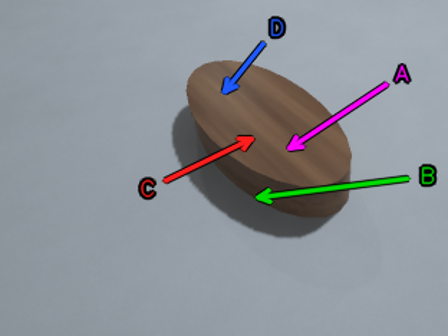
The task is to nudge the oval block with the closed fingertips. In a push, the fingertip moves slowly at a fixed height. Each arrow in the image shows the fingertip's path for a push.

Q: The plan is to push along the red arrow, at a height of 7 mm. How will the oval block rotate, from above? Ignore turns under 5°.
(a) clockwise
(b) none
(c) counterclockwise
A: b

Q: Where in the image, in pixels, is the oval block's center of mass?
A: (263, 128)

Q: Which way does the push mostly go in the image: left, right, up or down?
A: right

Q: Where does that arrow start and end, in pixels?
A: From (165, 180) to (251, 138)
